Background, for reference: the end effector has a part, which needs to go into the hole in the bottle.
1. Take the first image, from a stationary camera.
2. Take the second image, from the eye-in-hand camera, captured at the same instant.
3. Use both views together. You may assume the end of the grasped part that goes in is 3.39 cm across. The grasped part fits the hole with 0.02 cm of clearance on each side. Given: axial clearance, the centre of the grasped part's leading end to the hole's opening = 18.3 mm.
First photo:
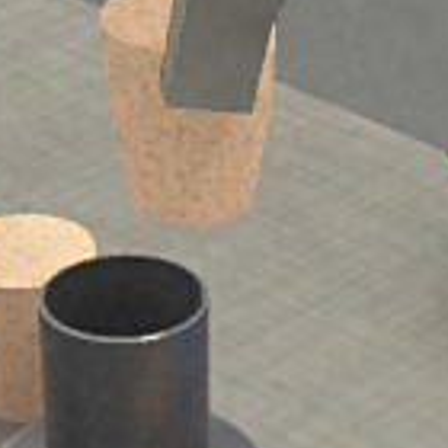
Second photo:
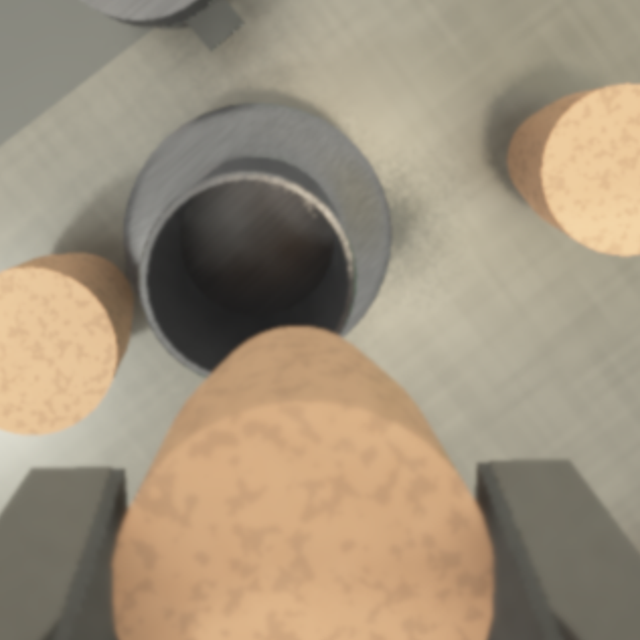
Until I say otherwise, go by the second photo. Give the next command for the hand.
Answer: Shift the part 9 mm left and 16 mm to the near side. Then slide it straight in.
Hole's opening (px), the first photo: x=122, y=295
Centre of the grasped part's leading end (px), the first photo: x=191, y=195
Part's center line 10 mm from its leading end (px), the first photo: x=190, y=153
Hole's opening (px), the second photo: x=247, y=280
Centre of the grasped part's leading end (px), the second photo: x=297, y=415
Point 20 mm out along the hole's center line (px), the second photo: x=241, y=310
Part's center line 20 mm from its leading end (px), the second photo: x=299, y=479
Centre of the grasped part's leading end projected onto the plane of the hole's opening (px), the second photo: x=296, y=373
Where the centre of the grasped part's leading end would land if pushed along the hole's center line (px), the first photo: x=191, y=270
